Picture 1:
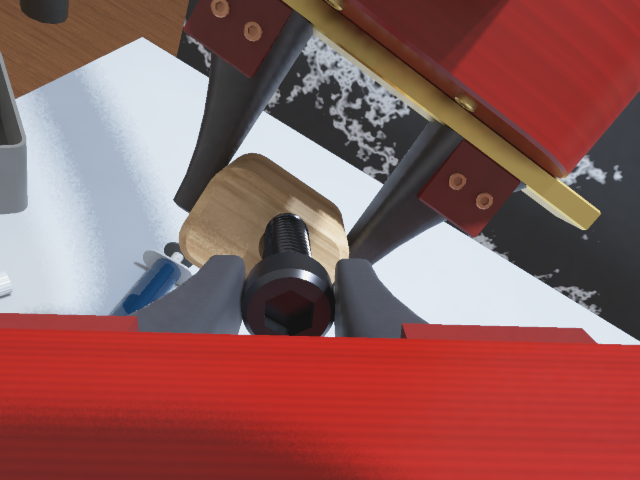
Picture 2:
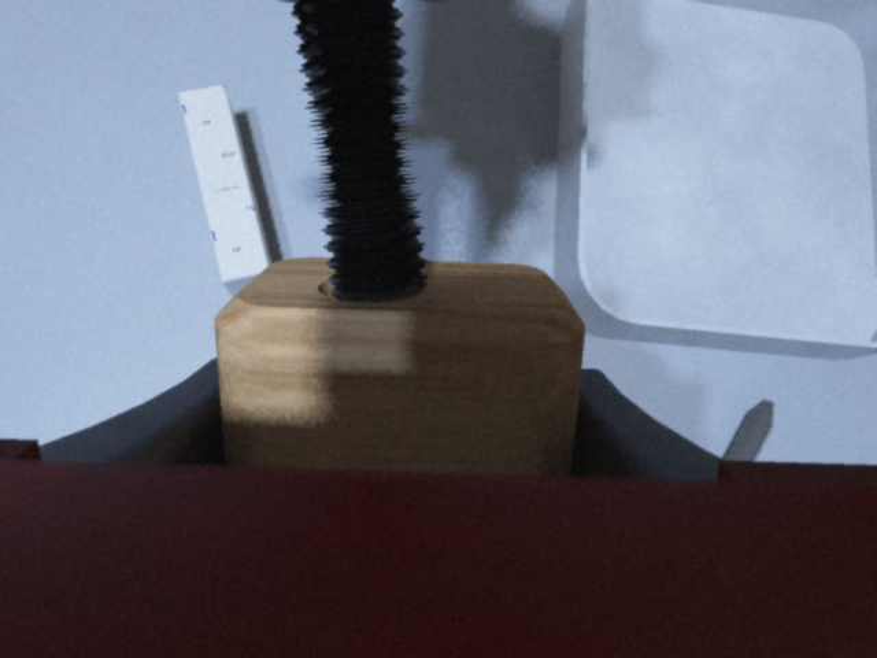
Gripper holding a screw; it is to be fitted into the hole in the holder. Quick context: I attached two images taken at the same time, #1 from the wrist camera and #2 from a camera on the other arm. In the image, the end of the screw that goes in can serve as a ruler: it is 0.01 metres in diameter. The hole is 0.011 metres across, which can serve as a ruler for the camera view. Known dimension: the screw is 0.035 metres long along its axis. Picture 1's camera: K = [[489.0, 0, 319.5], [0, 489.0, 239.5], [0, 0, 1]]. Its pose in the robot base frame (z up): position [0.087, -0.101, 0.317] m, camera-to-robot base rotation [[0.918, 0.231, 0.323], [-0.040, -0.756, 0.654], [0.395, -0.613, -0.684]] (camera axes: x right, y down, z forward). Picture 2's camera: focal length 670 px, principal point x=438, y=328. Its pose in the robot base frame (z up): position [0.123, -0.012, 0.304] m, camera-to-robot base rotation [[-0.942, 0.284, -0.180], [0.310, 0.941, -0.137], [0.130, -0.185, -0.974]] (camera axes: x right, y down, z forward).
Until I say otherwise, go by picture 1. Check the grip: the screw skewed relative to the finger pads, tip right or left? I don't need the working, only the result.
Left
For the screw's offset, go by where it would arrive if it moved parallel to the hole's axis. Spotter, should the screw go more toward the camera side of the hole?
No
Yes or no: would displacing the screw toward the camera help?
No
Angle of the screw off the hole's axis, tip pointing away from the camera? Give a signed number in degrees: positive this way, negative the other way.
-5
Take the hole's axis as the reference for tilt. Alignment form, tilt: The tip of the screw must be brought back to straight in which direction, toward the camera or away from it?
The tip must be brought back 5° away from the camera.
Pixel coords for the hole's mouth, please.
x=282, y=248
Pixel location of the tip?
x=286, y=232
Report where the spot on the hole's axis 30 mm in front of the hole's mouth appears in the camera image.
x=270, y=300
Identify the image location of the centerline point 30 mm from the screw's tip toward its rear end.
x=288, y=298
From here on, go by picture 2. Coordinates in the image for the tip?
x=380, y=290
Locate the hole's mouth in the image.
x=370, y=287
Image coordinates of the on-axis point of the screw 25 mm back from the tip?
x=347, y=16
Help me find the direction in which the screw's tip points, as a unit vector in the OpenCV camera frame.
[0.09, 0.96, 0.26]
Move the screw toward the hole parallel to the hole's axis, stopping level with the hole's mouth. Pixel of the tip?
x=380, y=297
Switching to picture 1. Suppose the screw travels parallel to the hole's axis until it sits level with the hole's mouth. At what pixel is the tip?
x=286, y=231
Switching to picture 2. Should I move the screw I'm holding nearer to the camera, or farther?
I should move it farther.
